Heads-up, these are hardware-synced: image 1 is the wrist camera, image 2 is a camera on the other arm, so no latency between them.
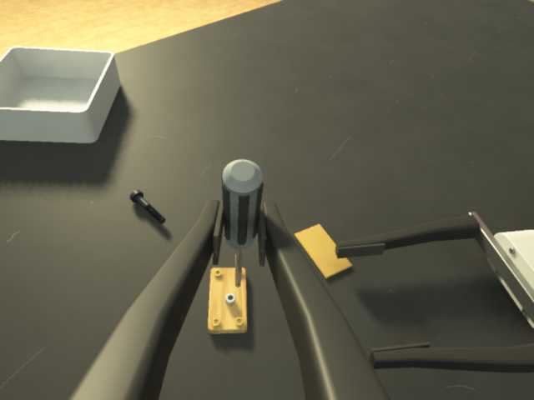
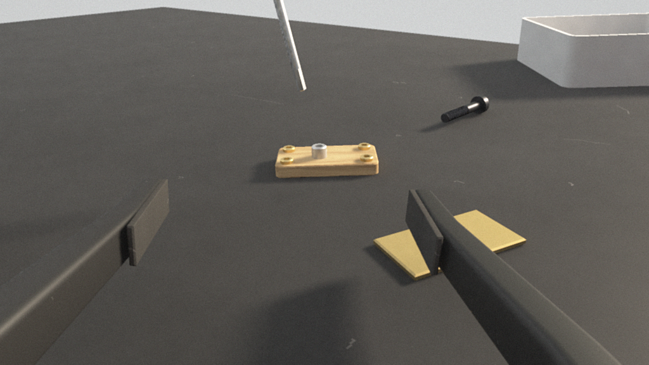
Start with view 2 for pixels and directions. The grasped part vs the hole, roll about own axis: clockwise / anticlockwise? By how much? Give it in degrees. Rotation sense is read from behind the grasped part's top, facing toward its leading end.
Unclear from this view: probably between 26° clockwise and 16° anticlockwise. I'd look again from closer, or from another side.
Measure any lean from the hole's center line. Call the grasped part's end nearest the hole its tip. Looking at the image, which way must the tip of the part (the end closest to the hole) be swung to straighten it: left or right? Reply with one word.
left
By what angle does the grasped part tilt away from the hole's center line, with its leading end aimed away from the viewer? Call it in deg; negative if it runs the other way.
-1
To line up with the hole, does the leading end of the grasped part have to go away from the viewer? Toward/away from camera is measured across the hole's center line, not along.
Yes
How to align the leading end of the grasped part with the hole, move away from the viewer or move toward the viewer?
Away
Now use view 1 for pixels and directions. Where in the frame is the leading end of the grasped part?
(237, 284)
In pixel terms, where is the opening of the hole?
(230, 297)
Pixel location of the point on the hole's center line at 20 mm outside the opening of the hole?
(230, 283)
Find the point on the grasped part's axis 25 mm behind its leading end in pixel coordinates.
(238, 271)
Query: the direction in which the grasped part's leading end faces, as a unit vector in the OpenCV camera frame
[-0.08, 0.50, 0.86]
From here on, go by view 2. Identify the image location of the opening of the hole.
(318, 145)
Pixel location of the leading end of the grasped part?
(302, 90)
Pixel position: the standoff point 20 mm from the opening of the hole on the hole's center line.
(317, 106)
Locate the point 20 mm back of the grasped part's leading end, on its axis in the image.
(290, 46)
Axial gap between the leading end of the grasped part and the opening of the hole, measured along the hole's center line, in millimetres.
29 mm
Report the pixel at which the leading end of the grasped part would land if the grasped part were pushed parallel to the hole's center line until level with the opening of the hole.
(305, 149)
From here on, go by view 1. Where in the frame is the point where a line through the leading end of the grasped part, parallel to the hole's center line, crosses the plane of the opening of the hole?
(237, 305)
